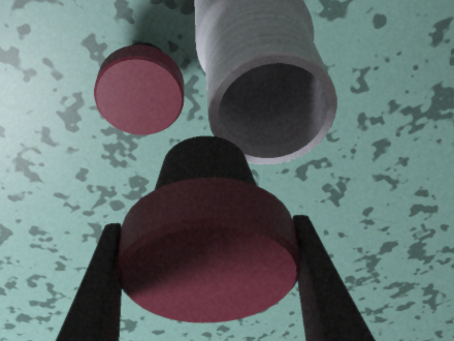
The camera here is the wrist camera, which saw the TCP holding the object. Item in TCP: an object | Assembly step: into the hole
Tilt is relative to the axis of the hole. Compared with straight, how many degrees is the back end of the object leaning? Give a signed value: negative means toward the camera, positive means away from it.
+7°
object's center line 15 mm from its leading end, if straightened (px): [206, 213]
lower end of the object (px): [204, 167]
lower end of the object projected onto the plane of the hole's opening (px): [204, 149]
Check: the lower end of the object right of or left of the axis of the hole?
left
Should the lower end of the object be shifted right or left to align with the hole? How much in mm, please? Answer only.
16.7 mm right
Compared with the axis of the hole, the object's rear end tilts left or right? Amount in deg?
1 degree left
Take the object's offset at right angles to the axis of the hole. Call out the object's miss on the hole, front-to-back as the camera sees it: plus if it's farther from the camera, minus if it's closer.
+6.7 mm
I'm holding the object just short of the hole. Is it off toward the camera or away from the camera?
It's off away from the camera.
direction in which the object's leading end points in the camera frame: [-0.04, -0.73, 0.68]
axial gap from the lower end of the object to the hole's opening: 7.3 mm
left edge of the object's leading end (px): [163, 173]
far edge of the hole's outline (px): [276, 157]
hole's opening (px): [272, 114]
